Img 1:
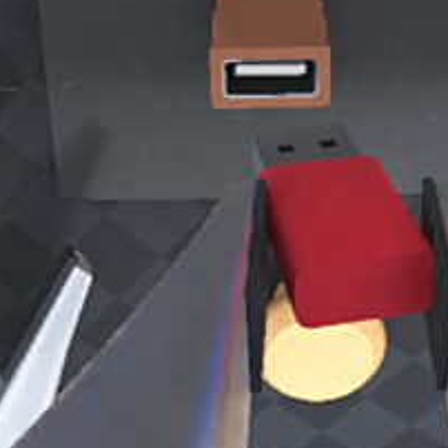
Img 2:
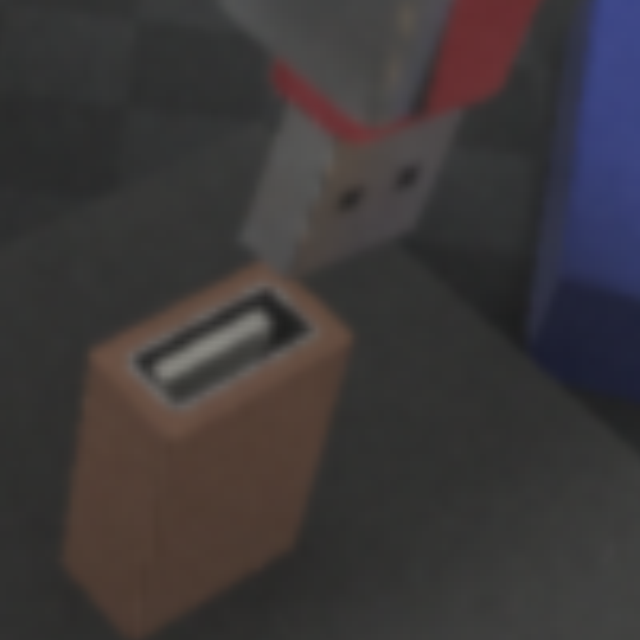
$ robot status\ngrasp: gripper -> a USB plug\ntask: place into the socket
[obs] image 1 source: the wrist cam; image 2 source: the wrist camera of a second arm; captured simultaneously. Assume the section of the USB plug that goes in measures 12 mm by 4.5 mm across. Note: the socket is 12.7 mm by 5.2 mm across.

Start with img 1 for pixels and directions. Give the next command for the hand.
Swing the USB plug's tail end 9° left, pivoting on its leading end. Move the USB plug 3.2 mm left and 3.9 mm to the near side. Then guide it straight in.
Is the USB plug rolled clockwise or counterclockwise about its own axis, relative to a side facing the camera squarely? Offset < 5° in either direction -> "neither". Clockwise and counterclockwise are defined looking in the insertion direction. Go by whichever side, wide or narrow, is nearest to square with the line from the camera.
clockwise
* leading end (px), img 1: (297, 142)
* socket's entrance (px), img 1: (270, 78)
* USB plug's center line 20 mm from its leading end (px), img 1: (334, 220)
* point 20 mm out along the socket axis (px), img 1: (272, 144)
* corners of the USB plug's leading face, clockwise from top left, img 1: (251, 131), (342, 121), (343, 152), (252, 162)
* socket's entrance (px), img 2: (222, 345)
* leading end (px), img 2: (327, 235)
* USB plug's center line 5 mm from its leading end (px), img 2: (350, 175)
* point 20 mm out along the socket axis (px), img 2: (267, 135)
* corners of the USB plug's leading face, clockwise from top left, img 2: (236, 241), (366, 189), (414, 230), (284, 284)
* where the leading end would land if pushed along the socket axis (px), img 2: (295, 360)
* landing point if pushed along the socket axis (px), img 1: (294, 101)
